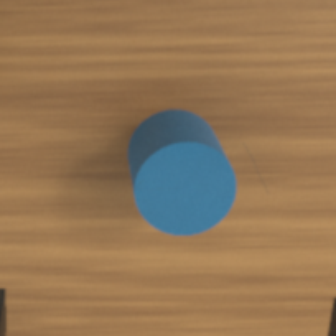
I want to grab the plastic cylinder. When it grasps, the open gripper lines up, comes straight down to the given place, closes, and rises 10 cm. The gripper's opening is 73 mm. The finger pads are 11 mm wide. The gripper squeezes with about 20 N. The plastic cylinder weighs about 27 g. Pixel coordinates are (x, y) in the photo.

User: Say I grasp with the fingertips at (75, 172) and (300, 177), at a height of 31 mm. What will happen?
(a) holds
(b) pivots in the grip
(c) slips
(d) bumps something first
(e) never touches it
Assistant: a
